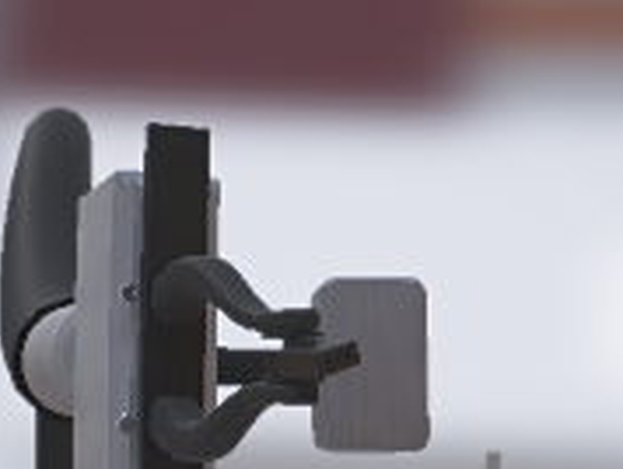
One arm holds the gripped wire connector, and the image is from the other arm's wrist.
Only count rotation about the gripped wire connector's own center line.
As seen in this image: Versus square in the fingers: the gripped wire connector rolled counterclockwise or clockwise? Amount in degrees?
19° counterclockwise
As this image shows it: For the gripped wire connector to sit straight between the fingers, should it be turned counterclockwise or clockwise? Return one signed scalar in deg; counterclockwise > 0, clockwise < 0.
-19
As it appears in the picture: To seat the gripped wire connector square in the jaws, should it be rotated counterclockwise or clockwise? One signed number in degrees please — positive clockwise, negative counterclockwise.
19
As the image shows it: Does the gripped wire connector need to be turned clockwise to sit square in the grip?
yes
